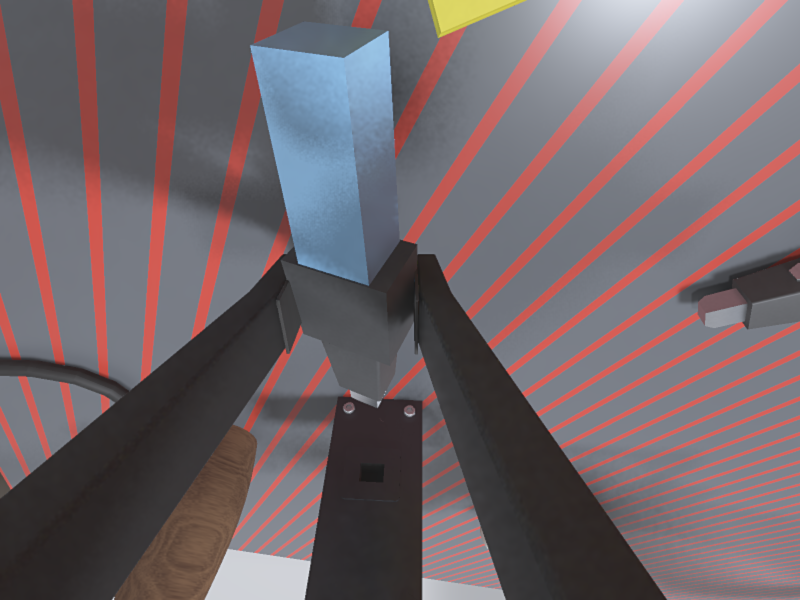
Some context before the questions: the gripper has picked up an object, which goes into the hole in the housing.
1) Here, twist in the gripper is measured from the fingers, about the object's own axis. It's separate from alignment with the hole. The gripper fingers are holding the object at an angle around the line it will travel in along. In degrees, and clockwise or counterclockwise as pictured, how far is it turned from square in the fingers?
23 degrees, clockwise
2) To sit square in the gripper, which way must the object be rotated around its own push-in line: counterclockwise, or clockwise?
It must be rotated counterclockwise, by 23 degrees.
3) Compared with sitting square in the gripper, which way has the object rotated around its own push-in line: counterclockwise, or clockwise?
It has rotated clockwise, by 23 degrees.
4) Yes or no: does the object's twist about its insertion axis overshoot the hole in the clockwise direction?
Yes
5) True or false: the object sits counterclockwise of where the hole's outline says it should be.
False.
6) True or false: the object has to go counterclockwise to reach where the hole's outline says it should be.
True.
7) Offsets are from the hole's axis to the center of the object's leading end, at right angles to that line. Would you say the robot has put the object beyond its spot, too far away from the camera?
Yes
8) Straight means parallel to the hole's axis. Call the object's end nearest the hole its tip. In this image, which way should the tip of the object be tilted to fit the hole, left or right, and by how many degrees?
Left, 3 degrees
